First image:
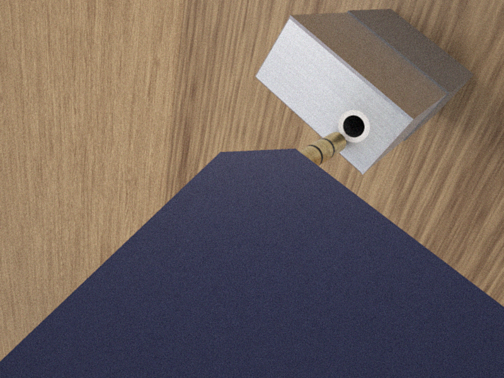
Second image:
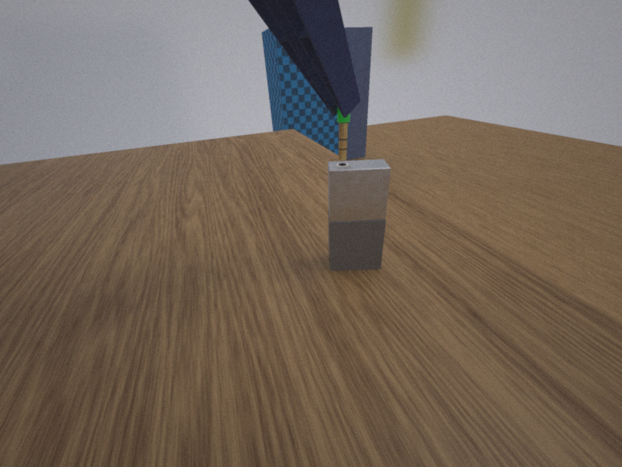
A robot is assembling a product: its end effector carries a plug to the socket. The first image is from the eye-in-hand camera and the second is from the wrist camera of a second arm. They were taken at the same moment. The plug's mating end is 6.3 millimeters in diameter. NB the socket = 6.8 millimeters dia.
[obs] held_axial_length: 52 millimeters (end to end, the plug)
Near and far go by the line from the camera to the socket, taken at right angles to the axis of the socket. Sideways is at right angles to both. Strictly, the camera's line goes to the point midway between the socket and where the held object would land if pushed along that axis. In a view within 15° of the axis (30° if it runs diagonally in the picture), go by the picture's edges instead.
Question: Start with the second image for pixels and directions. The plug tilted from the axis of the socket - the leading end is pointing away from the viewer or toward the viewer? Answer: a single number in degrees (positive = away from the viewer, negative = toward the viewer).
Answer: -1
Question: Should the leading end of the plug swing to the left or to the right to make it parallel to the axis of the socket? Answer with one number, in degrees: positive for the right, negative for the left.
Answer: 1
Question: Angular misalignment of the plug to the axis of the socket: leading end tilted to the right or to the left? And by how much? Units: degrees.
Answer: Left, 1°
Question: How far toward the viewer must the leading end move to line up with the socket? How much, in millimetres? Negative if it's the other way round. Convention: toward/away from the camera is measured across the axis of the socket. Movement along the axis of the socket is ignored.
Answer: 6.3
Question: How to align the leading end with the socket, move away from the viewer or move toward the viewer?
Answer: Toward
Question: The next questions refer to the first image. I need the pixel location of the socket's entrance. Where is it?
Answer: [353, 126]
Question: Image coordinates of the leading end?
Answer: [337, 141]
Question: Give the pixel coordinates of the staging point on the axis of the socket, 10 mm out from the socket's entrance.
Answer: [340, 134]
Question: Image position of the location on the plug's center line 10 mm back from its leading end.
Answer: [322, 150]
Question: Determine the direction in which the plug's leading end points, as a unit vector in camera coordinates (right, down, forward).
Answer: [0.57, -0.33, 0.75]
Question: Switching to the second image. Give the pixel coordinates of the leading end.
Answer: [342, 160]
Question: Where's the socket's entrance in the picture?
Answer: [342, 164]
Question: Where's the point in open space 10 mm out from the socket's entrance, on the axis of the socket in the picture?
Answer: [342, 152]
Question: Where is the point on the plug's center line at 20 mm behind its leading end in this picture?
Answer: [343, 135]
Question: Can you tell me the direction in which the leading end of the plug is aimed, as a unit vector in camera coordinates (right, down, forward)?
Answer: [0.04, 0.86, 0.51]
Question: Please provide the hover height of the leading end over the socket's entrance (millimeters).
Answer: 1.7 mm
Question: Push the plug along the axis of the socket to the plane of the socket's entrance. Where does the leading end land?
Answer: [342, 162]
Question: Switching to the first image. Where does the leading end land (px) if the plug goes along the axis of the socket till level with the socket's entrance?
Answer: [339, 140]
